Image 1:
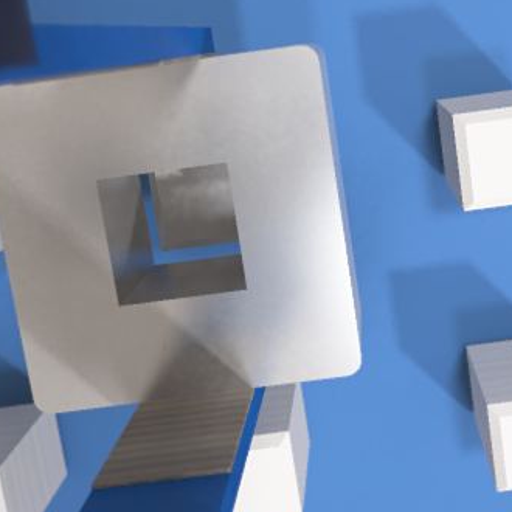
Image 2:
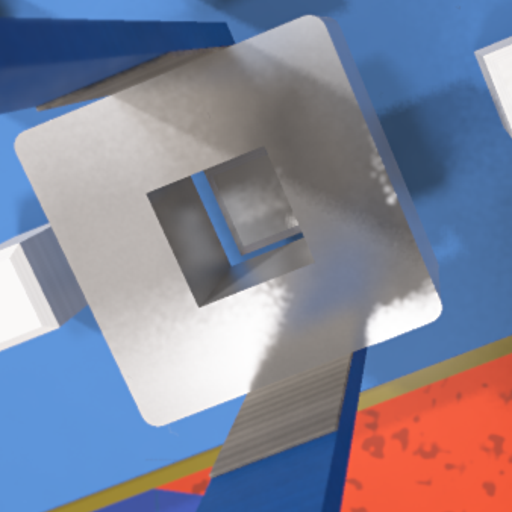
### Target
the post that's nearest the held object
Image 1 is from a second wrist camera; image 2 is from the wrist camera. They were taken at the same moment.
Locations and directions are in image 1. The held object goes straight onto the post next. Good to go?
Yes. It's lined up and straight, so slide it straight on.
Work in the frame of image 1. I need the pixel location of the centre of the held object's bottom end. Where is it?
[200, 204]
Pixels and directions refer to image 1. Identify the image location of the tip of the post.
[199, 200]
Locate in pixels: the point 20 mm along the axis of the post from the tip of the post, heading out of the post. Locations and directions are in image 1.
[175, 228]
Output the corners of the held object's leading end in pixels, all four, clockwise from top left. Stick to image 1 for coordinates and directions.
[31, 80], [323, 41], [362, 323], [84, 359]
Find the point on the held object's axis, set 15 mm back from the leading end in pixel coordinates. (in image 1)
[181, 224]
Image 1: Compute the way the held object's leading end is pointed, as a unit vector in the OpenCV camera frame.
[0.00, -0.12, 0.99]
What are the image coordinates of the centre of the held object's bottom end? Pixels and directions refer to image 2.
[259, 197]
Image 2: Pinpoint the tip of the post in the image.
[263, 197]
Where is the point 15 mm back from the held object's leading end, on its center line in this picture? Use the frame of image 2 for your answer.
[240, 217]
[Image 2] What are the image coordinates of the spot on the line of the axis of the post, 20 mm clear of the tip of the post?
[237, 224]
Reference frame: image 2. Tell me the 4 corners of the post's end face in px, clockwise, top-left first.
[212, 176], [283, 147], [314, 218], [243, 246]
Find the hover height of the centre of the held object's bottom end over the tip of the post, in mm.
1.5
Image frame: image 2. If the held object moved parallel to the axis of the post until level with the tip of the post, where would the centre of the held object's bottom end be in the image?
[261, 195]
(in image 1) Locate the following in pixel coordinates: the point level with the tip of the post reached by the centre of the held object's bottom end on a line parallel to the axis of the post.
[202, 202]
